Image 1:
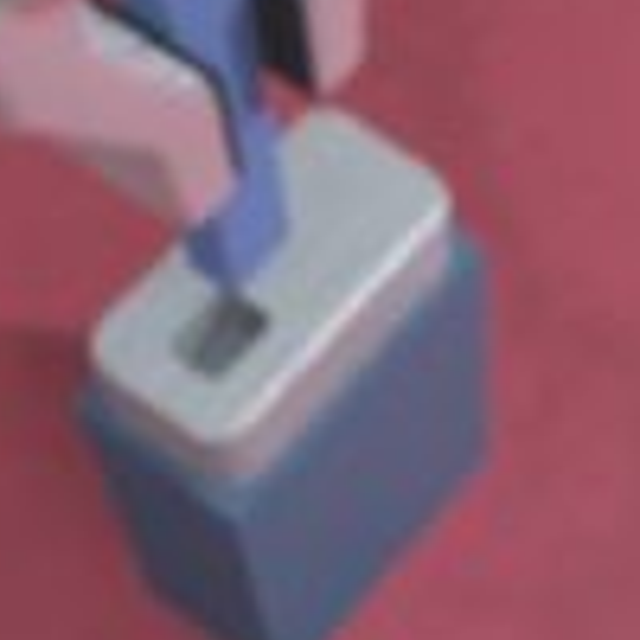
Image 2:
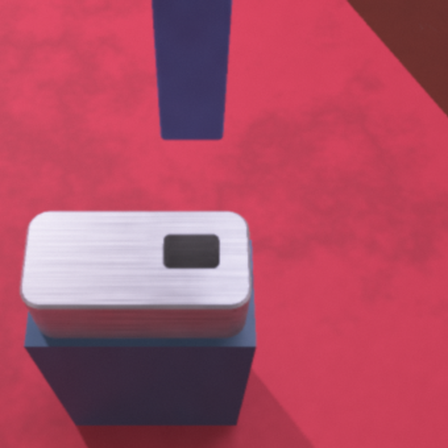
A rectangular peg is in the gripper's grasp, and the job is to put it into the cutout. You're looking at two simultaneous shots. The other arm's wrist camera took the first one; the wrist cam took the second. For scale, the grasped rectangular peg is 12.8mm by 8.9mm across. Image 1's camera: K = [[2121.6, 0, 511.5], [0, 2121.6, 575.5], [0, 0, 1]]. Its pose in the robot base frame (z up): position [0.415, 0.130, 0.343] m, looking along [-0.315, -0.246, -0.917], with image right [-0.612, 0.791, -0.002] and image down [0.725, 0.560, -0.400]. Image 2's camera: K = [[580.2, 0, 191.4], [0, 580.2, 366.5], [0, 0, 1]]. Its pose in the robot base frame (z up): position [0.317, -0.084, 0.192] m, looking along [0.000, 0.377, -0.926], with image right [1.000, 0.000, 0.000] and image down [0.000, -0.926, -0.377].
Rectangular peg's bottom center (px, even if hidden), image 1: [240, 250]
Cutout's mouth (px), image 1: [219, 334]
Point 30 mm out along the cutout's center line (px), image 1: [191, 222]
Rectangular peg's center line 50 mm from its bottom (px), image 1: [187, 9]
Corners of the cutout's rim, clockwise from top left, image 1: [224, 283], [277, 319], [214, 386], [161, 348]
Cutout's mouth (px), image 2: [191, 251]
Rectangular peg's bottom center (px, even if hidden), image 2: [191, 125]
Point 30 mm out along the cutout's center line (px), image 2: [191, 167]
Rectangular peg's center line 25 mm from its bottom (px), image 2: [191, 9]
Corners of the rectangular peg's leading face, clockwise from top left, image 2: [163, 110], [220, 110], [220, 140], [162, 140]
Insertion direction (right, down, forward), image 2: [0.00, 0.38, 0.93]
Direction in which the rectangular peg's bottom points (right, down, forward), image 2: [0.00, 0.38, 0.93]
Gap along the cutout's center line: 32 mm
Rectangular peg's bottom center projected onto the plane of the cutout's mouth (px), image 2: [191, 220]
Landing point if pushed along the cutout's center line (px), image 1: [266, 367]
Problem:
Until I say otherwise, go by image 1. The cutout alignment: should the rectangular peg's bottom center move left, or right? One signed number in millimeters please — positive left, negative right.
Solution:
6
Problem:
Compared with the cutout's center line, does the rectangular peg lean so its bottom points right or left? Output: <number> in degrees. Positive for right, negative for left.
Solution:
0
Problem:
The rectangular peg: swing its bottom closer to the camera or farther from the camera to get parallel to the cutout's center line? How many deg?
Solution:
0°
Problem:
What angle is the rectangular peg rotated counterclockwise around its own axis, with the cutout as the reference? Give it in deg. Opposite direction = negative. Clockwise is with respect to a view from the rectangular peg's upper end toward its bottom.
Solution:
0
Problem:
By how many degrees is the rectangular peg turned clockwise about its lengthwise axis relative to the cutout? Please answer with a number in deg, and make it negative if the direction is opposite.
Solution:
0
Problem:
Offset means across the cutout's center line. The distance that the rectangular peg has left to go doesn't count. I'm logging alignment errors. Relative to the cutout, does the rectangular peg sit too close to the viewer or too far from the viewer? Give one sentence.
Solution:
It sits too close to the viewer.
